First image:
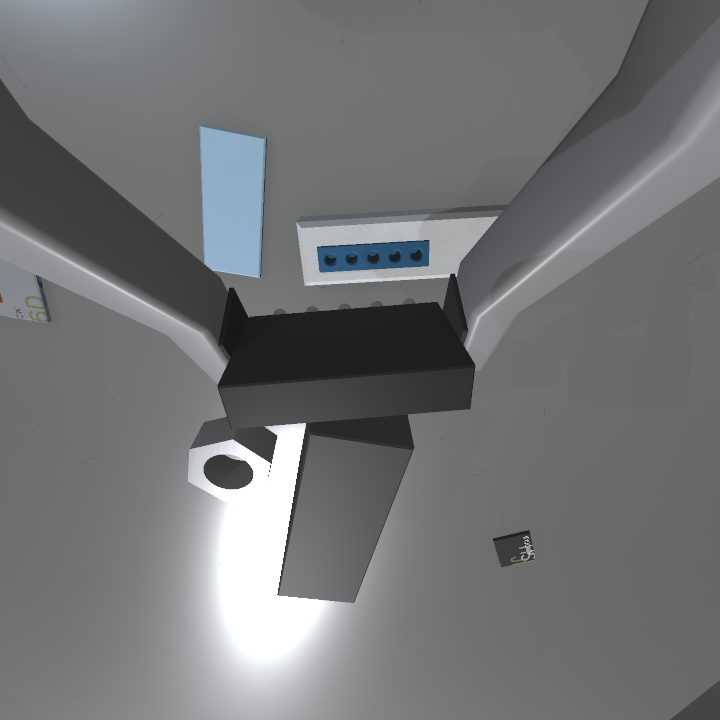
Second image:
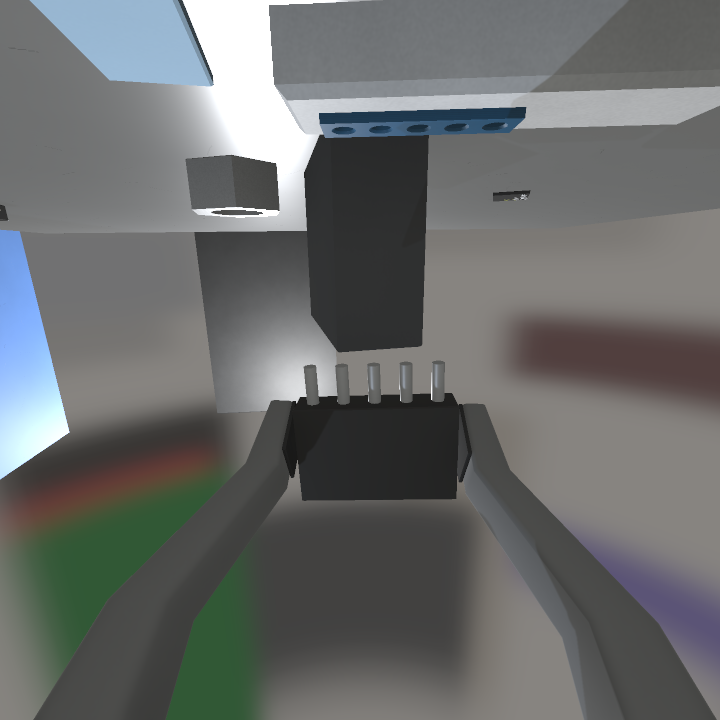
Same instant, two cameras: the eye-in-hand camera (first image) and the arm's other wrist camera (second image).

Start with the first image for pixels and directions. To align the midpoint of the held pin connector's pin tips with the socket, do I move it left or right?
right

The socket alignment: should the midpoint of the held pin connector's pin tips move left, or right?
right

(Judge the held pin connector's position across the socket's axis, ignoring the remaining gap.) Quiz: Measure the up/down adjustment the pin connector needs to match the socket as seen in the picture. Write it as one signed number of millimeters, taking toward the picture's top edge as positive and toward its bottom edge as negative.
-0.6 mm

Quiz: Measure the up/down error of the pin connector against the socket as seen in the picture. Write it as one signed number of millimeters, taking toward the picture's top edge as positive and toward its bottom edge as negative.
+0.6 mm

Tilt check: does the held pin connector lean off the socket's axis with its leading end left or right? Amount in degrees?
left, 2°

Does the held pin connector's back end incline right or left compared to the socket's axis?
right

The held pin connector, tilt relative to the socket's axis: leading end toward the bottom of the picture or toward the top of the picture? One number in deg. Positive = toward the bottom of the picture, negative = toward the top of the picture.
-1

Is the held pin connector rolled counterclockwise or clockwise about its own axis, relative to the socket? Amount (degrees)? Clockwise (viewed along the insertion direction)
counterclockwise, 1°

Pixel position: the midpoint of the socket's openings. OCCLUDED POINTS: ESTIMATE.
(373, 257)

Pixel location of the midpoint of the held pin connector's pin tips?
(344, 309)

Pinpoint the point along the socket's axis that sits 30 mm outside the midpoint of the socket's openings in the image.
(378, 283)

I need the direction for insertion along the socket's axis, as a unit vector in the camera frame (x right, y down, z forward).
[-0.02, -0.50, 0.87]

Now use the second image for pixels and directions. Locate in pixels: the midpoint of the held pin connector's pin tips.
(373, 364)

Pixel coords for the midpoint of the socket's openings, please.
(418, 128)

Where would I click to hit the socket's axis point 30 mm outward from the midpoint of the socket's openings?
(415, 273)

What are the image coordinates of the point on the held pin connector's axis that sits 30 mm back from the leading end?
(377, 469)

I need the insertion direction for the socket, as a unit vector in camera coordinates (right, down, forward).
[-0.01, -0.96, -0.27]

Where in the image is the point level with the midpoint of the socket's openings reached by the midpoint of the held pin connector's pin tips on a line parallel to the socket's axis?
(372, 128)

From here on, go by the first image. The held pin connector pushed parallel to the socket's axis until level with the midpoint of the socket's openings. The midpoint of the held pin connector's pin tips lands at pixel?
(346, 255)

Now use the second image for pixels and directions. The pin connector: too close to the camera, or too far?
Too close
